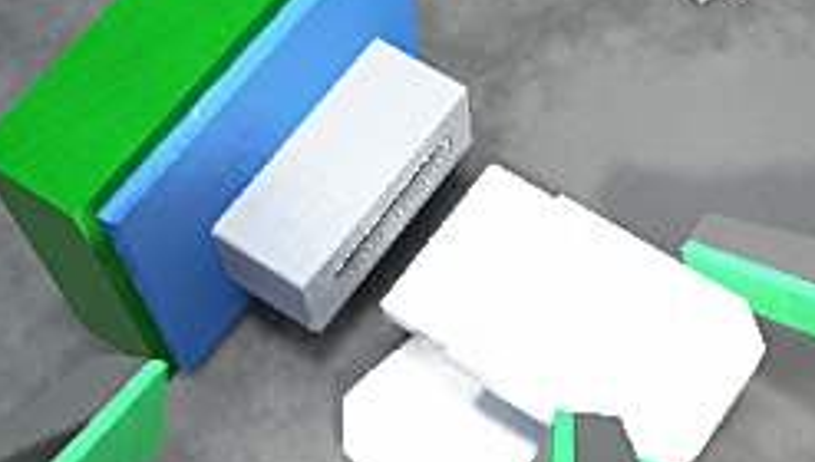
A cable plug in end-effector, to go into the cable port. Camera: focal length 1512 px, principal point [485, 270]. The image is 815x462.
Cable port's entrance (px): [393, 211]
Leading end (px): [438, 237]
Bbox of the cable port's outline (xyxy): [333, 134, 449, 290]
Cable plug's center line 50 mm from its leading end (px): [718, 405]
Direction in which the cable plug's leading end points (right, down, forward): [-0.82, -0.49, 0.29]
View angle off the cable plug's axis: 71.1°
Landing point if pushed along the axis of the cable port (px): [393, 210]
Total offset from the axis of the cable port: 0.1 mm
